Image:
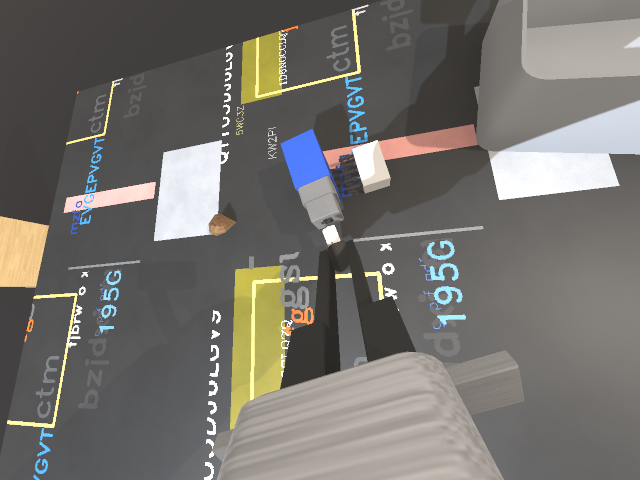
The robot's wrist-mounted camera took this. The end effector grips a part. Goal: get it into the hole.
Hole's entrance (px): (328, 220)
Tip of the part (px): (328, 228)
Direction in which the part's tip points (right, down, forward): [-0.35, -0.91, 0.19]
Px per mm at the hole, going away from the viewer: 0.4
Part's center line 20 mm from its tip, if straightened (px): (336, 250)
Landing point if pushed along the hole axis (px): (327, 223)
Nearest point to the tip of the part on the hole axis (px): (330, 225)
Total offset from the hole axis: 5.4 mm
